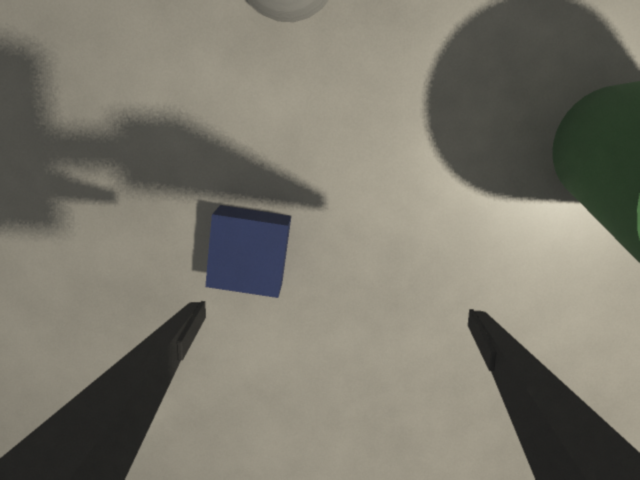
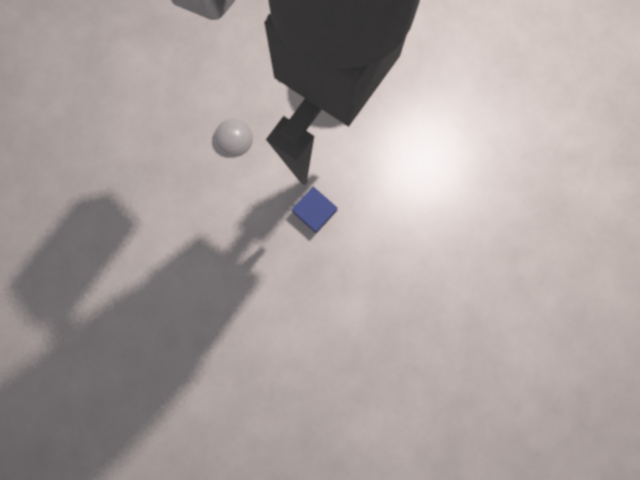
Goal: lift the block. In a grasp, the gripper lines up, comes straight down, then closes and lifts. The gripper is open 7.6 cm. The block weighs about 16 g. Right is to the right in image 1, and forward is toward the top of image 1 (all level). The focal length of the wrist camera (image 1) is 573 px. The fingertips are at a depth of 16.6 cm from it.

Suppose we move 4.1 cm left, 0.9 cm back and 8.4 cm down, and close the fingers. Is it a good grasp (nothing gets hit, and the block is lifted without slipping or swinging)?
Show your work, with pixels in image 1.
Open fingertips: (158, 248) and (332, 253)
Their height above the table: 0.8 cm
Way in: clear.
The fingers overlap it by 0.9 cm from their tips.
Width at the pads: 3.2 cm
Once gripped, the pads press on it about 5° from head-on.
Weight: about 16 g
Center of mass: (248, 250), 0.0 cm horizontally from the middle of where it's gripped
The pads can hold that.
Answer: Yes
